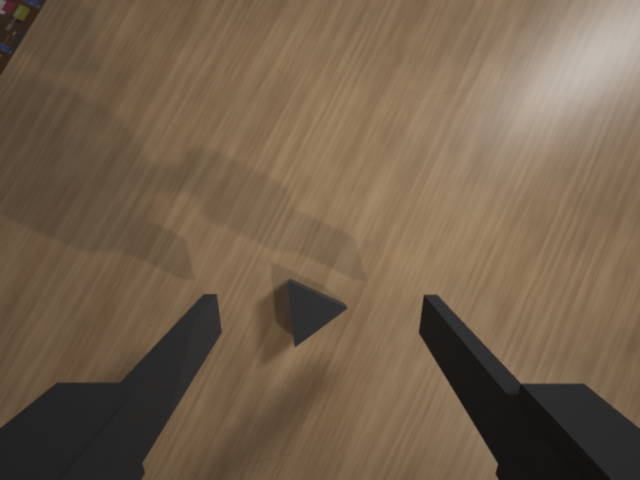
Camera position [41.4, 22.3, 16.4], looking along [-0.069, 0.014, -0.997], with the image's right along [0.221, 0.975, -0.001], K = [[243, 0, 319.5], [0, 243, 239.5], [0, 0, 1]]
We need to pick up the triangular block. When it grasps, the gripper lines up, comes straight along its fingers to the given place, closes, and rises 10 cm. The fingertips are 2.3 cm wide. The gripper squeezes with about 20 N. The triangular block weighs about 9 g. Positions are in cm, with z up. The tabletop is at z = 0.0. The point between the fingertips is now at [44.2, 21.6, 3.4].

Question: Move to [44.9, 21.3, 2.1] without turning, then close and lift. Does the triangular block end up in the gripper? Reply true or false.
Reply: false

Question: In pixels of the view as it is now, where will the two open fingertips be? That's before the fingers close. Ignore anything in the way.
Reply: [226, 319] and [408, 320]

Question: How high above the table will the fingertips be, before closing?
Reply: 2.1 cm

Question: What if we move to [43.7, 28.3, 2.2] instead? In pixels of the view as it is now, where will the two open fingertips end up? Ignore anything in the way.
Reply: [339, 273] and [520, 273]

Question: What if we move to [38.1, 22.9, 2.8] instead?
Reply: [225, 198] and [410, 198]

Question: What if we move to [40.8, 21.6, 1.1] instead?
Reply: [224, 249] and [391, 249]

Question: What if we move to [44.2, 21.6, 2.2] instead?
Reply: [228, 308] and [412, 308]
